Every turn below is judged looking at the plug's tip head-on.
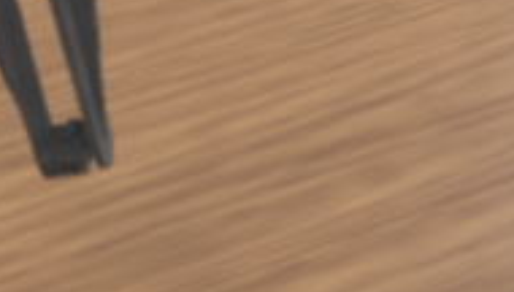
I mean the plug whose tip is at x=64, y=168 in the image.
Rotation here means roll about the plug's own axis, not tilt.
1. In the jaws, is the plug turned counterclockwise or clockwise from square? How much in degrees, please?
0°
